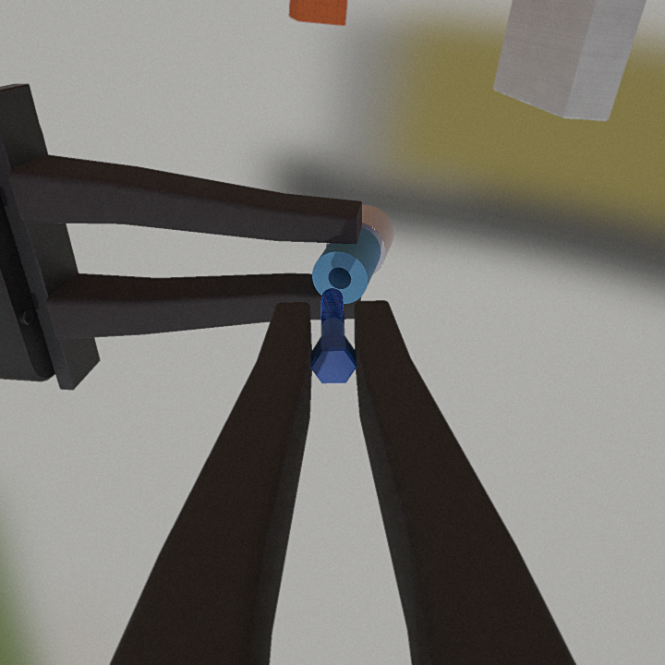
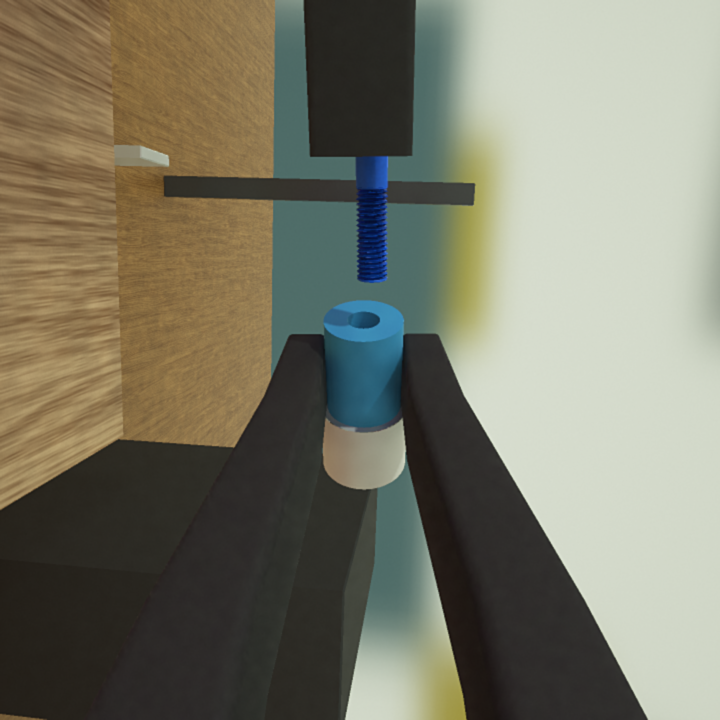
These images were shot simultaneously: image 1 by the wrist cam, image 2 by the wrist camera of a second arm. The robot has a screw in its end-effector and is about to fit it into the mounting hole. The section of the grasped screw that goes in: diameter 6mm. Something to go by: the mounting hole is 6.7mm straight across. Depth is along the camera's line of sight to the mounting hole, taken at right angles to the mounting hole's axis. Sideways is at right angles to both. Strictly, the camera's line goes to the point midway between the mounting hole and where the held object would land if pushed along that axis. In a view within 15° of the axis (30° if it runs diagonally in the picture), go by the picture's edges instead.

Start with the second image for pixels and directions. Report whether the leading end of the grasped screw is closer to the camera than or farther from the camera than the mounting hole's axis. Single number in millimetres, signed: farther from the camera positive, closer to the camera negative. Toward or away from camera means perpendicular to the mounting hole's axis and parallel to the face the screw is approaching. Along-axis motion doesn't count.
0.0
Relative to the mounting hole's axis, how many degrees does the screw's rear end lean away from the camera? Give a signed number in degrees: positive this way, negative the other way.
14.6
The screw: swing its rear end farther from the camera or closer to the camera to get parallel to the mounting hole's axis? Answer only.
closer
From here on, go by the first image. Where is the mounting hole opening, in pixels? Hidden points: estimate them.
[339, 278]
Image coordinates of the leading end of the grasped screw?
[332, 297]
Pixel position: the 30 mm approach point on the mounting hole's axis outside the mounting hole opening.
[310, 329]
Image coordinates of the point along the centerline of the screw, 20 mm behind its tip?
[332, 333]
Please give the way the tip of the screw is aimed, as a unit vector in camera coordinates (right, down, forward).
[-0.01, -0.49, 0.87]
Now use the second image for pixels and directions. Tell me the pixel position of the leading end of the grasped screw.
[372, 279]
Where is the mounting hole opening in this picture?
[363, 319]
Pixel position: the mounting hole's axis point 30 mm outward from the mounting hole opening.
[362, 171]
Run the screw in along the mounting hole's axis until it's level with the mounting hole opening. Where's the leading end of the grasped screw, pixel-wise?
[371, 319]
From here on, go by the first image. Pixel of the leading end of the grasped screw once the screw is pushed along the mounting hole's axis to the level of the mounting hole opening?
[339, 283]
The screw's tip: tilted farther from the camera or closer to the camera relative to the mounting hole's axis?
farther
